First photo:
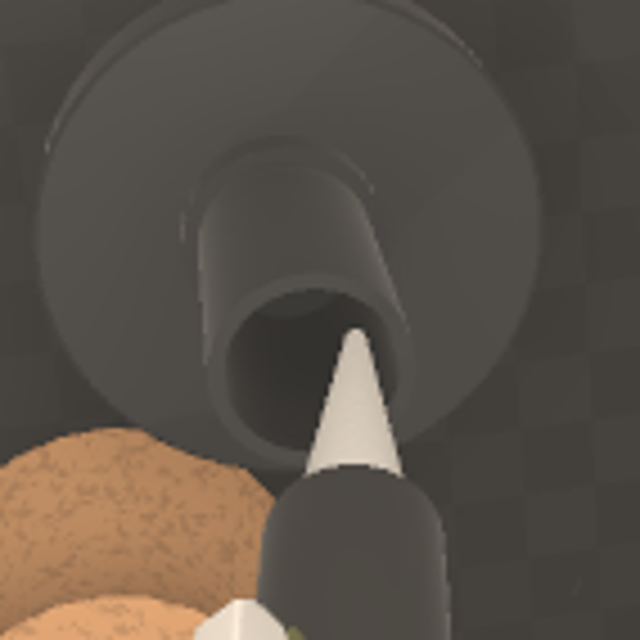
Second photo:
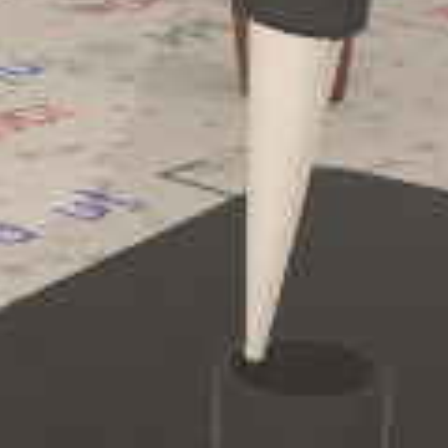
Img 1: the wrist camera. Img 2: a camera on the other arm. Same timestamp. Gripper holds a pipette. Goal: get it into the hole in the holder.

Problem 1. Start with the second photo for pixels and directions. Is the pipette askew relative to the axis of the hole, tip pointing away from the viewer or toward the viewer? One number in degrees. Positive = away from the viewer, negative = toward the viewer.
1
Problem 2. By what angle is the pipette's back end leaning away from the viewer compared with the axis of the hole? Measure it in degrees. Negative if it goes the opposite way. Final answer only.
-1
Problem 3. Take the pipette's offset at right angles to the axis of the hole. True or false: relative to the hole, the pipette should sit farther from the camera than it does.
True
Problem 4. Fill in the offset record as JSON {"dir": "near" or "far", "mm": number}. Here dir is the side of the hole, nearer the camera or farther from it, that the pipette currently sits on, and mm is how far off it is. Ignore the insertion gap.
{"dir": "near", "mm": 1}
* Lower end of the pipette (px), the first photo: (355, 338)
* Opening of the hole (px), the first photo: (312, 371)
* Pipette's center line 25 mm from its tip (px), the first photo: (354, 455)
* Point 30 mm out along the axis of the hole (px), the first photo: (341, 504)
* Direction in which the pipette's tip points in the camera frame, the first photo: [-0.03, -0.38, 0.92]
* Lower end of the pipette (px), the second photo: (254, 356)
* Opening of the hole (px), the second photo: (302, 367)
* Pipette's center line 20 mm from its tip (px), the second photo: (275, 193)
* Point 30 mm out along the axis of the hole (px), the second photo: (307, 113)
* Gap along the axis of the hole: 1 mm
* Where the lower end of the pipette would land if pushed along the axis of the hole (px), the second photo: (254, 367)
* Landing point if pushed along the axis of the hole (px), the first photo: (354, 333)
